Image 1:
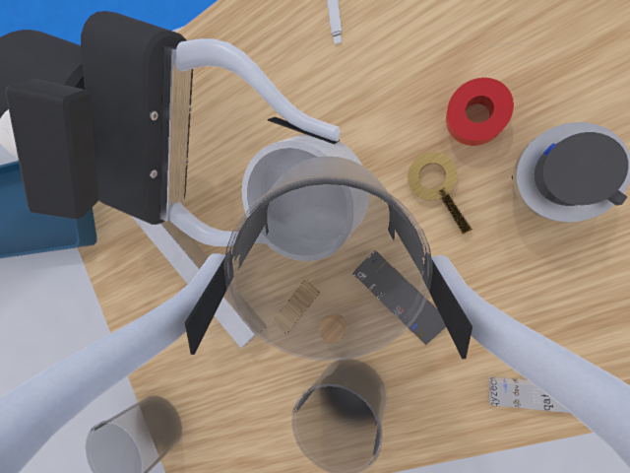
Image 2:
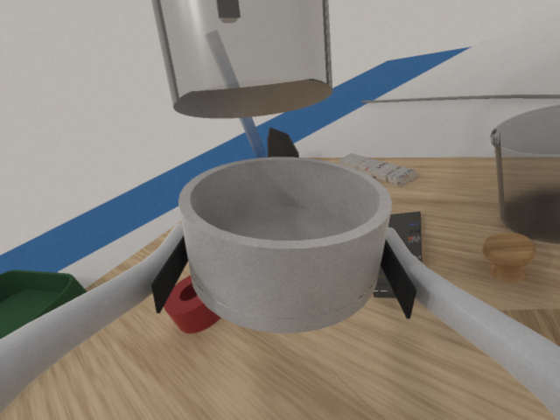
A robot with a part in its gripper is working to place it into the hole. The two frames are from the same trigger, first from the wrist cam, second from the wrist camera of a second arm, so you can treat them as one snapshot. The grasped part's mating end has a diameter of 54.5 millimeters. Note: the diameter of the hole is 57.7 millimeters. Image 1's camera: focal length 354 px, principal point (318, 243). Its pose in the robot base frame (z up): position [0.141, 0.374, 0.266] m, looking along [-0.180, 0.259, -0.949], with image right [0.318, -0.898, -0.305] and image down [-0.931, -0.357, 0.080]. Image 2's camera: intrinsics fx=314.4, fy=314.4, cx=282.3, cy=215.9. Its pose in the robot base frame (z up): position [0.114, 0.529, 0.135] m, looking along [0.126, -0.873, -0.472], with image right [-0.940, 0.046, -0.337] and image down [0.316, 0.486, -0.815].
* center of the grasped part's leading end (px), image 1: (327, 220)
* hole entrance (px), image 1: (294, 205)
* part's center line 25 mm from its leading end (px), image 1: (327, 243)
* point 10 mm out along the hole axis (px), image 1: (285, 211)
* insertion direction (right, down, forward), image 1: [0.40, -0.40, 0.83]
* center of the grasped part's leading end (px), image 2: (254, 103)
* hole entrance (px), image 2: (285, 189)
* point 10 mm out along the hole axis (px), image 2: (285, 159)
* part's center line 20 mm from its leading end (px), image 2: (246, 42)
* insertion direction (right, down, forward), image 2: [-0.01, 0.87, 0.49]
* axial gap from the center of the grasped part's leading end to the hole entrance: 21.7 mm
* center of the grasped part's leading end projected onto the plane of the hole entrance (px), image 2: (256, 162)
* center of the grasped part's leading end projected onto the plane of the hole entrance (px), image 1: (344, 204)
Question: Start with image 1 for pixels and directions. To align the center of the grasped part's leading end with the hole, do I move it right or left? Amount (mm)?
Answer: 27.2 mm left
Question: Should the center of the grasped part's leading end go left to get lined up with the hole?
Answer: yes
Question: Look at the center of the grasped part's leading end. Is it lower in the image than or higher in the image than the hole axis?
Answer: higher
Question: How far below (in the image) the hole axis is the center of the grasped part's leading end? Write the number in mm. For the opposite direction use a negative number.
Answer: -4.0
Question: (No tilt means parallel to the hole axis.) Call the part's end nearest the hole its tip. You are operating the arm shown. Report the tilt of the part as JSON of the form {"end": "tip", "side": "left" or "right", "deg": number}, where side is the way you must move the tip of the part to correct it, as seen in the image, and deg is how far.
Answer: {"end": "tip", "side": "right", "deg": 22}
